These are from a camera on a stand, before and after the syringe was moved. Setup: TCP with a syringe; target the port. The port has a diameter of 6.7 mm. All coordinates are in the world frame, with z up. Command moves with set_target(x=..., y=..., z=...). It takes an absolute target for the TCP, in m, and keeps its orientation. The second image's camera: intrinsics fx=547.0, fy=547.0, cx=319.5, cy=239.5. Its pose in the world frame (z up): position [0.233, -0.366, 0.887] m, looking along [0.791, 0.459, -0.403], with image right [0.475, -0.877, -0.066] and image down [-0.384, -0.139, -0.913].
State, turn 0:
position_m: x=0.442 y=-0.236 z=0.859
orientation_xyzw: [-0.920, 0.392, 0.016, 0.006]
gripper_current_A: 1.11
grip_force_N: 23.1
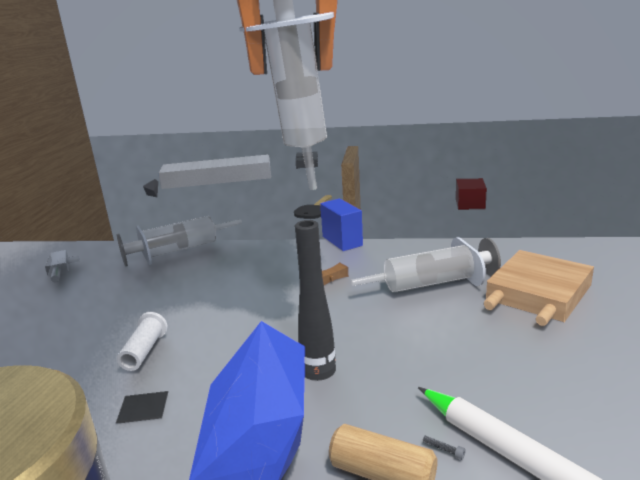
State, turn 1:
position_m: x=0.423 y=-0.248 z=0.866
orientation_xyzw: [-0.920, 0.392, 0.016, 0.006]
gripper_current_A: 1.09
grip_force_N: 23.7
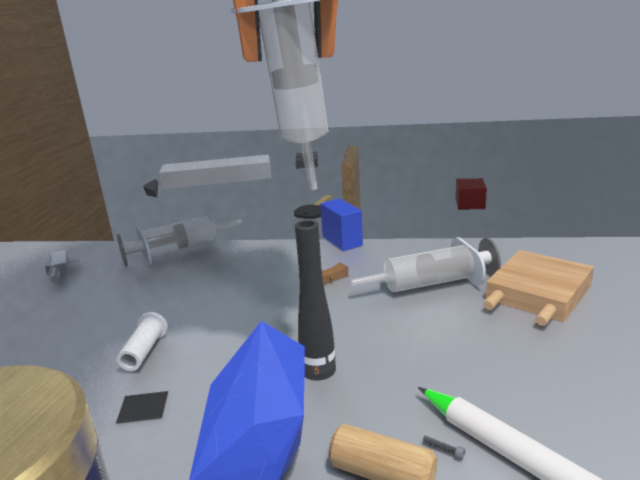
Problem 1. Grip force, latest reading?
23.7 N
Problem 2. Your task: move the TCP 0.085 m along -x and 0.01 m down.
set_target(x=0.338, y=-0.248, z=0.856)
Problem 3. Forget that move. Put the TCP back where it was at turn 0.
set_target(x=0.442, y=-0.236, z=0.859)
